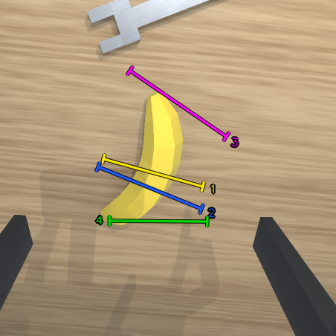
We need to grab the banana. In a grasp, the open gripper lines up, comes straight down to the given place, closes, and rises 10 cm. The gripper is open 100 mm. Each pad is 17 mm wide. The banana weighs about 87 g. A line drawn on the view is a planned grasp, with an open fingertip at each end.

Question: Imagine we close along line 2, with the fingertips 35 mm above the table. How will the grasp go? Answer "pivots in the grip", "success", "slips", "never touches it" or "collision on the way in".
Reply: never touches it
